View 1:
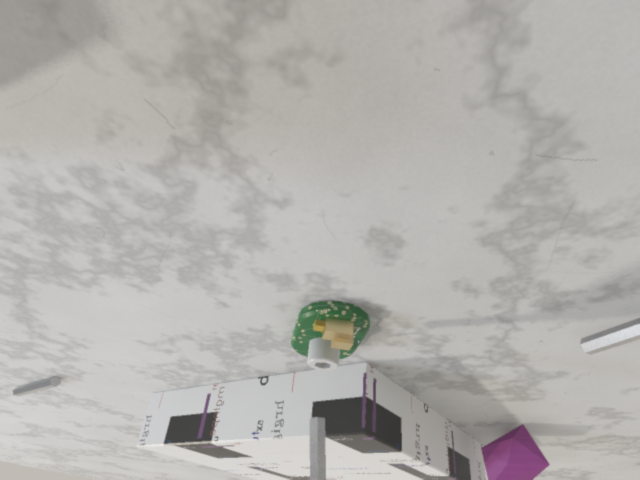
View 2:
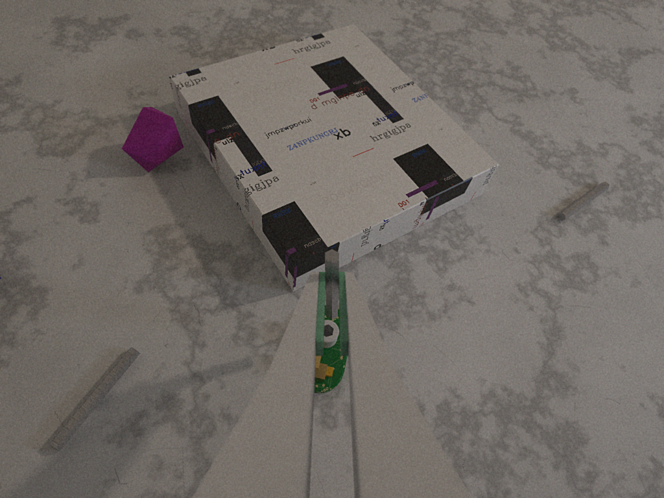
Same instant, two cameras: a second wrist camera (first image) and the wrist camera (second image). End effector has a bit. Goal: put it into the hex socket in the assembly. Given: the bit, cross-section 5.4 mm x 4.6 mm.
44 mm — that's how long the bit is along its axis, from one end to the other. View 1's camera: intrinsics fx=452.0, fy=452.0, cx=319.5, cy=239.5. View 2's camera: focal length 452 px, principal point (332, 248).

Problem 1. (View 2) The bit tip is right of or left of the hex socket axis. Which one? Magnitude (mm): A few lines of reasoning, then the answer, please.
Tip at (332, 313), hex socket at (327, 330)
Gap along the axis ≈ 16.6 mm
Pushed straight in, it lands at (328, 329)
Its miss has a component of 0.7 px right
Scale that way ≈ 2.31 px/mm
Offset = 0.7 / 2.31 = 0.3 mm
Answer: Right, 0.3 mm
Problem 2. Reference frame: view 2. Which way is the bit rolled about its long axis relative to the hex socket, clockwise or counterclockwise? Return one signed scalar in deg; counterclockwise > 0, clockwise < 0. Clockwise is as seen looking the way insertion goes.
11
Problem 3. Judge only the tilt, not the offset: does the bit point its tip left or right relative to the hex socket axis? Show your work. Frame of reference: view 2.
Tip at (332, 313)
30 mm back along its center line: (332, 277)
If it were straight, that would be at (340, 278)
The difference has a component of 8.6 px left
At about 2.88 px/mm, that's 8.6 / 2.88 = 3.0 mm
Its rear end leans asin(3.0 / 30) = 6° that way, so its tip points right
Answer: Right
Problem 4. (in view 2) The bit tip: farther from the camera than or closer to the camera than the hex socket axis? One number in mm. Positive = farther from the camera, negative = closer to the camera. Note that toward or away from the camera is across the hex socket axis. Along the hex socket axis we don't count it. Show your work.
View 2: tip at (332, 313), hex socket at (327, 330)
View 1: tip at (317, 418), hex socket at (323, 365)
Let g be the gap along the axis, d the offset away from view 2's camera, and s the offset to the right in view 2
s ≈ 0.3 mm
In view 2 it looks 6.9 mm out along the axis: 0.38 g + 0.92 d = 6.9
In view 1 it looks 15.8 mm out along the axis: 0.94 g + 0.33 d - 0.06 s = 15.8
Solving: g = 16.6 mm, d = 0.6 mm
Answer: 0.6
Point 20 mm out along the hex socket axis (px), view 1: (317, 430)
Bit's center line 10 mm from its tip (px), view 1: (317, 454)
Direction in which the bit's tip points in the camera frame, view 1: [-0.02, -0.82, 0.57]
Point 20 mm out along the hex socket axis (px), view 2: (331, 311)
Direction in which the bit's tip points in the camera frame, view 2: [0.00, 0.54, 0.84]
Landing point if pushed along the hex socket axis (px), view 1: (321, 365)
